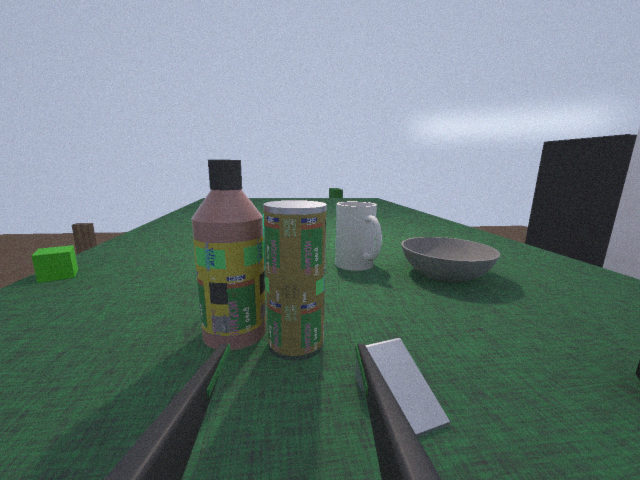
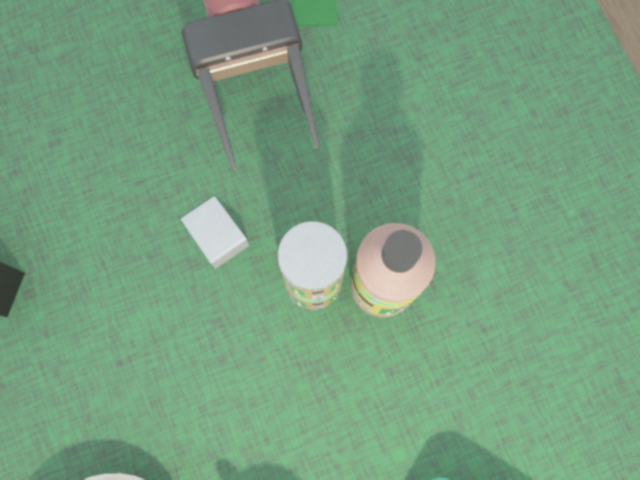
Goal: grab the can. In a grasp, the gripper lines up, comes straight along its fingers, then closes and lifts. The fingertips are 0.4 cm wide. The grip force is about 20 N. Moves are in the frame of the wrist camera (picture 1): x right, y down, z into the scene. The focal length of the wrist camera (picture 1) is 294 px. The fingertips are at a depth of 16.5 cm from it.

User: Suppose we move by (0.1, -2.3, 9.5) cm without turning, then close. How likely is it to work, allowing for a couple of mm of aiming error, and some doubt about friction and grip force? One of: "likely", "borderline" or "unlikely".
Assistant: borderline

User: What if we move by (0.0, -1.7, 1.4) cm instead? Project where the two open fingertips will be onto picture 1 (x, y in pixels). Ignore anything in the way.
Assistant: (237, 310) and (352, 310)

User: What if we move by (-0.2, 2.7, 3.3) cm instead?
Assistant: (242, 369) and (345, 368)

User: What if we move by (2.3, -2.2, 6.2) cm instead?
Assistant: (285, 288) and (375, 288)

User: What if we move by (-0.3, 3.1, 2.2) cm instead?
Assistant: (236, 381) and (346, 381)
